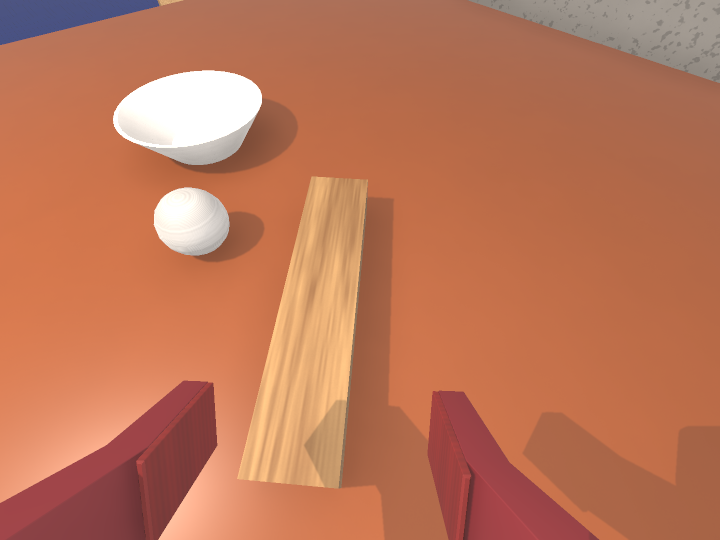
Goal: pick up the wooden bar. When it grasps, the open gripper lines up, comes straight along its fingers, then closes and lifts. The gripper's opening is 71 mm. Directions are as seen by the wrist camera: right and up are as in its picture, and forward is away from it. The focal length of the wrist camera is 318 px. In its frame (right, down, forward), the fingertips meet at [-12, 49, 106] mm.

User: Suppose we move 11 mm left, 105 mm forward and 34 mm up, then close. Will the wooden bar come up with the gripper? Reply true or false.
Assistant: true

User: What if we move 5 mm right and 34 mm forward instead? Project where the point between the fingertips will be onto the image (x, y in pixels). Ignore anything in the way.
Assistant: [342, 383]

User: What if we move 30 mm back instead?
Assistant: [307, 477]

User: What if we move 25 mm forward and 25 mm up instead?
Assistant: [329, 328]

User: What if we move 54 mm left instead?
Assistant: [158, 418]

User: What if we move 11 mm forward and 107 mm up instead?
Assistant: [326, 113]

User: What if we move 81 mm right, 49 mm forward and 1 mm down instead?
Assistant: [500, 372]

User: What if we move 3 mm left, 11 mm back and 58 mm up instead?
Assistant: [307, 239]
